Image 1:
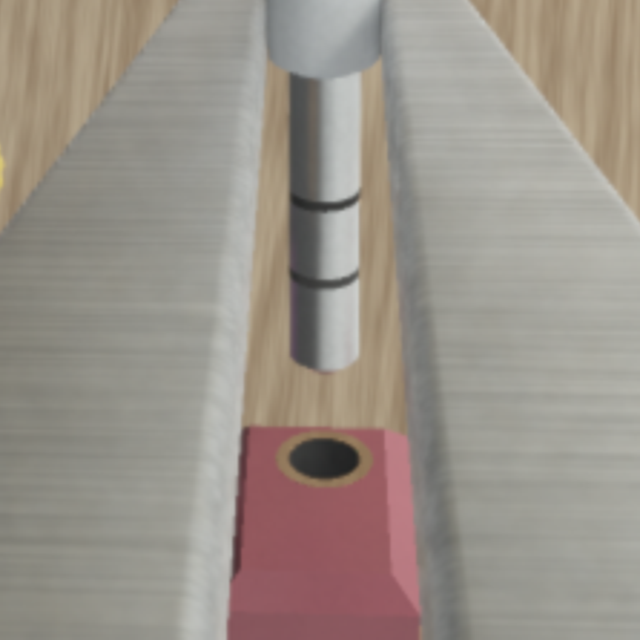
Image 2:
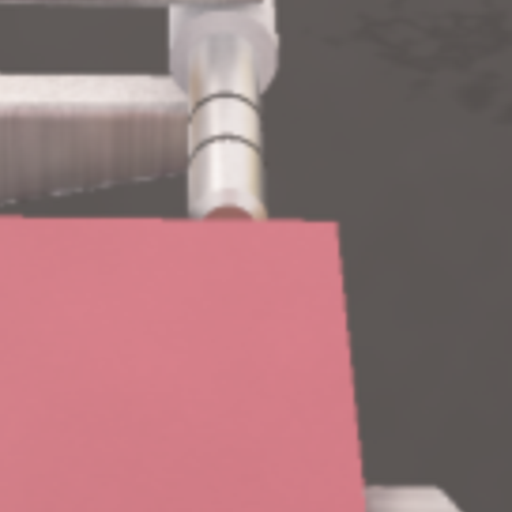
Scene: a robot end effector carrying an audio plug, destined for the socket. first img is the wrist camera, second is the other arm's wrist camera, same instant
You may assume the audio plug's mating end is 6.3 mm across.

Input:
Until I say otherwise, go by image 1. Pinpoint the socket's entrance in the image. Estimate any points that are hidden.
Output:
(324, 458)
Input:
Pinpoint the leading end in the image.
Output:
(323, 361)
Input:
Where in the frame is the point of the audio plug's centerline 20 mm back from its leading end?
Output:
(323, 159)
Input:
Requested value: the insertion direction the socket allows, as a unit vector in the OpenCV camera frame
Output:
[0.02, 0.96, 0.27]
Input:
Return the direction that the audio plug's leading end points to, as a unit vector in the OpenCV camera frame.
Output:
[0.02, 0.96, 0.27]
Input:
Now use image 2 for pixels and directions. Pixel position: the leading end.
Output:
(228, 228)
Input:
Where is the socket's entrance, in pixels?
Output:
(230, 295)
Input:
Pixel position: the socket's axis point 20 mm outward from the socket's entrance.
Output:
(226, 168)
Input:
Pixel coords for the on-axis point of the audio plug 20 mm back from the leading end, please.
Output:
(224, 111)
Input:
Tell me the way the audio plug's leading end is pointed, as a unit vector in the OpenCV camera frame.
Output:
[-0.05, 0.52, -0.85]
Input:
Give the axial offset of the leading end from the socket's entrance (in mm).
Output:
10
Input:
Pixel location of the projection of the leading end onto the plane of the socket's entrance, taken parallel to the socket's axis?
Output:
(230, 296)
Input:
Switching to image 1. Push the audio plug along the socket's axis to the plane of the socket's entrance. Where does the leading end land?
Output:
(323, 458)
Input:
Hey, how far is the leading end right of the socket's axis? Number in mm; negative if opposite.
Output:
0
